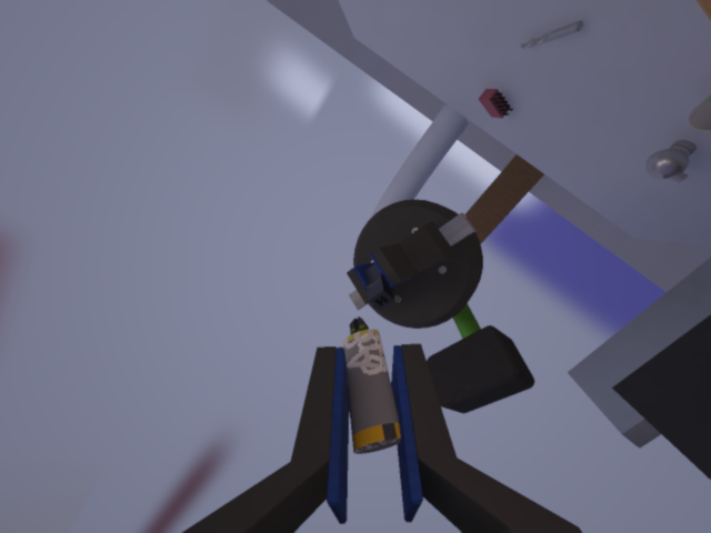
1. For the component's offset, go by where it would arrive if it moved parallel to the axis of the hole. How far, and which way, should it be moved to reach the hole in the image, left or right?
9 mm right
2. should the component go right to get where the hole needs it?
yes
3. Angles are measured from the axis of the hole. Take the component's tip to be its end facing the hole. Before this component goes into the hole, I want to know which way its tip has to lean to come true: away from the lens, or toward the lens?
Away from the lens
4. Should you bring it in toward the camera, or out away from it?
Out away from it
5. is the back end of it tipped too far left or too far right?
right
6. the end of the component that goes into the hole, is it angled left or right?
left
